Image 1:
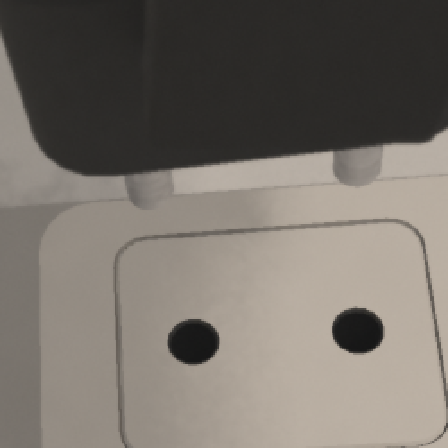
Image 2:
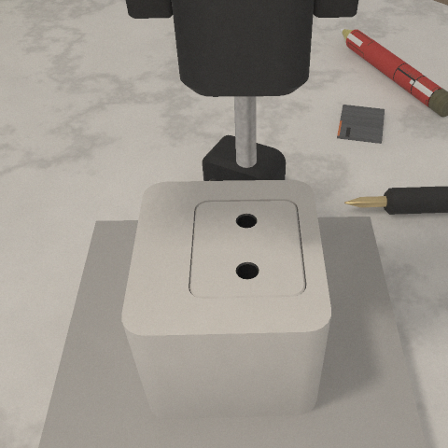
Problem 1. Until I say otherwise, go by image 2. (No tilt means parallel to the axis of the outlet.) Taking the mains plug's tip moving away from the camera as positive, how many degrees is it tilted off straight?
-4°

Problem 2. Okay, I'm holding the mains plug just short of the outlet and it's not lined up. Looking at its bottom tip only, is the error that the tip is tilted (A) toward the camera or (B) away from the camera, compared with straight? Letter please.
A

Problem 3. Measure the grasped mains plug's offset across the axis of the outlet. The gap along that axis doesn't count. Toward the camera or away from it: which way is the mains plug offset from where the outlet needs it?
Away
